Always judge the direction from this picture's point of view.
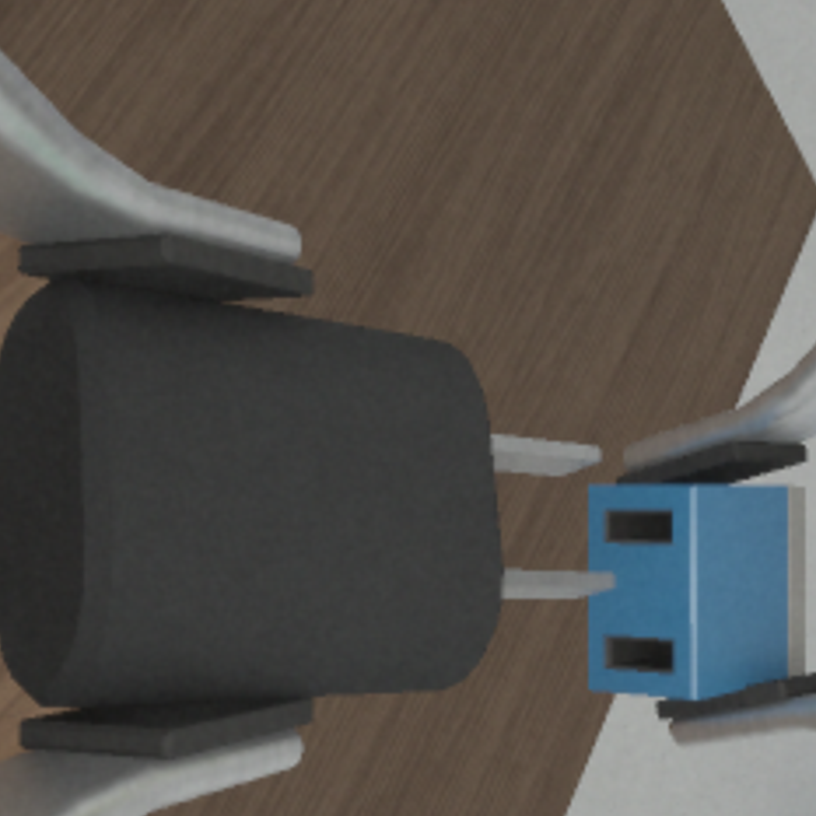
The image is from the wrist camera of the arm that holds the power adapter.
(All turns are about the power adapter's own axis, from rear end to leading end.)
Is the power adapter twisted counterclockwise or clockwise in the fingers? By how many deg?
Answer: counterclockwise, 13°
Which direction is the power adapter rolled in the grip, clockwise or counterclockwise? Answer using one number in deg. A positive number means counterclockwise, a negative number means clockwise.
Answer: 13
